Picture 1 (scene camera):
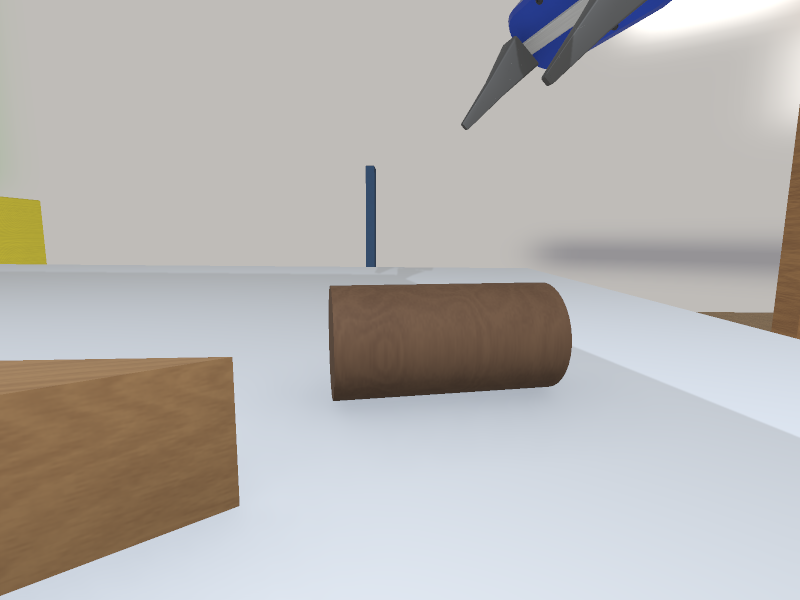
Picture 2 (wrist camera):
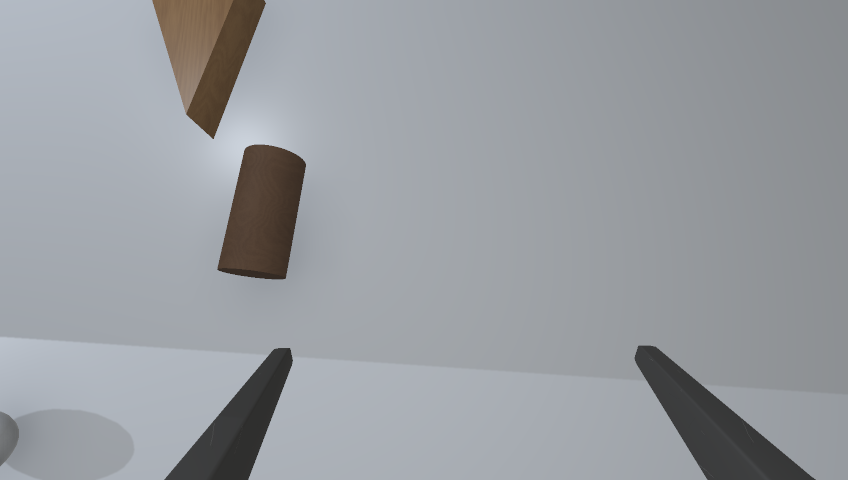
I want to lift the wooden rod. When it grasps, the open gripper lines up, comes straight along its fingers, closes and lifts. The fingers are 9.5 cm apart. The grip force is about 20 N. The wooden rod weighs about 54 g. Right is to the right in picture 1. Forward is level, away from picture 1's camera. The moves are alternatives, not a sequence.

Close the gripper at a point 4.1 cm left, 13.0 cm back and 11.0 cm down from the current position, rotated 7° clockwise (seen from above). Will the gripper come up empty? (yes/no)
no

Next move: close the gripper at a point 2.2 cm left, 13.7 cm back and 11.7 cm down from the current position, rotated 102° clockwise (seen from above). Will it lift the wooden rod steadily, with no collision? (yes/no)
no

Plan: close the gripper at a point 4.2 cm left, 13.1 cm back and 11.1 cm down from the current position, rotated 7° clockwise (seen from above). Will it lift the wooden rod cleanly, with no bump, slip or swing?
Yes

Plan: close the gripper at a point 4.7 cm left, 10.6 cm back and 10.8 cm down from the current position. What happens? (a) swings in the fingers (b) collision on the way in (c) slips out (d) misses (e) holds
e

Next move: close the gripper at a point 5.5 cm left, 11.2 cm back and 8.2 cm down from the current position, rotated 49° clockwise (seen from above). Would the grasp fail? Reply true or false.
true

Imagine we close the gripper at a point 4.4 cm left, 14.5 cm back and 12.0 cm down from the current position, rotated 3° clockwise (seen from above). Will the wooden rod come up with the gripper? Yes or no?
Yes
